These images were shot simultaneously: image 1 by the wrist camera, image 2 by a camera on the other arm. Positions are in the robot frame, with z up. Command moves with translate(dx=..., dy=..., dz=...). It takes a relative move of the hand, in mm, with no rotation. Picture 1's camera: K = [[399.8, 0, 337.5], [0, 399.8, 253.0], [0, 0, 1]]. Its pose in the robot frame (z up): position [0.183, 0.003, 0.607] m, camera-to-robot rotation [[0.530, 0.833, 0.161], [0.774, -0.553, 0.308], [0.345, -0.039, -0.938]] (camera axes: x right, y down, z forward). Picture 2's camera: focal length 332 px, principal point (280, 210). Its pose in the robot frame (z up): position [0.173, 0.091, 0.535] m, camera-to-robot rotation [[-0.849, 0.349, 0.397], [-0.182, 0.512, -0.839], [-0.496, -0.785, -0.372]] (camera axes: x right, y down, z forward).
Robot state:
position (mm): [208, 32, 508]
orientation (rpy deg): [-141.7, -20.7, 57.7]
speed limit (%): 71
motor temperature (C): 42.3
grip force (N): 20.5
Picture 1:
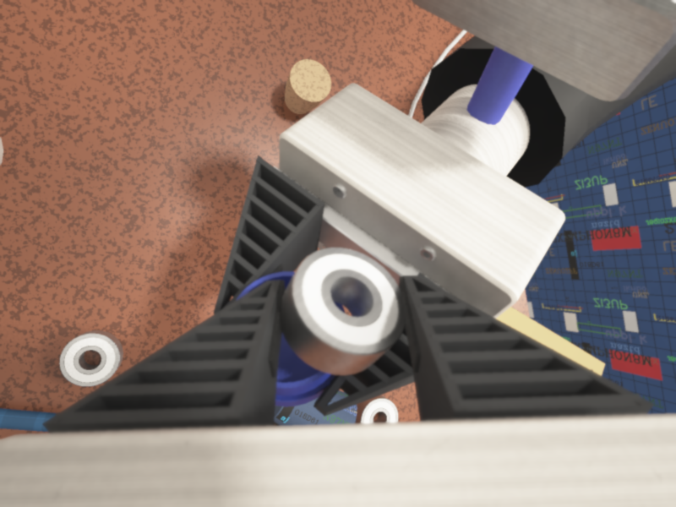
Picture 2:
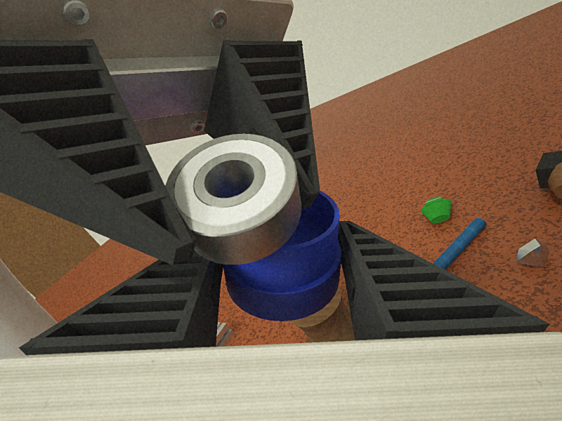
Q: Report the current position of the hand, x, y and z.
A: [208, 32, 508]

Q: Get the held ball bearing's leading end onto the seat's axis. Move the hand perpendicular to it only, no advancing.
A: translate(dx=-7, dy=-9, dz=-3)
